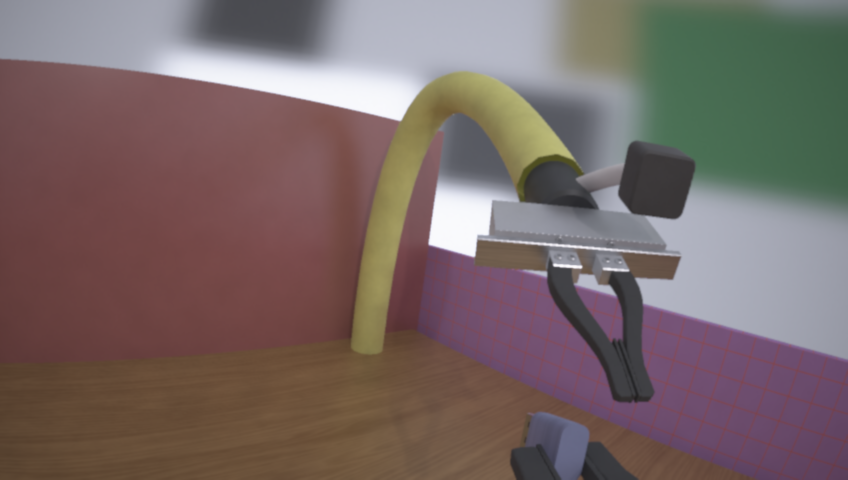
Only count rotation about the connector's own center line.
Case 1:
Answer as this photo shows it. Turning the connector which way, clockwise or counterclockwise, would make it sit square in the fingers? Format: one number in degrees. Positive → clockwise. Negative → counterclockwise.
-11.2
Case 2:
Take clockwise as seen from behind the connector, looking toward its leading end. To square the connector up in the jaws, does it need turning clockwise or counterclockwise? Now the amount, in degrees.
counterclockwise, 11.2°
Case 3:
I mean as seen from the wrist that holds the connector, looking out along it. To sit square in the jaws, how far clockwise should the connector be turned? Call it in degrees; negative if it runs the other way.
-11.2
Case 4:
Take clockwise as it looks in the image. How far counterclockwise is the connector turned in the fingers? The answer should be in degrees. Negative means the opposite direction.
-11.2
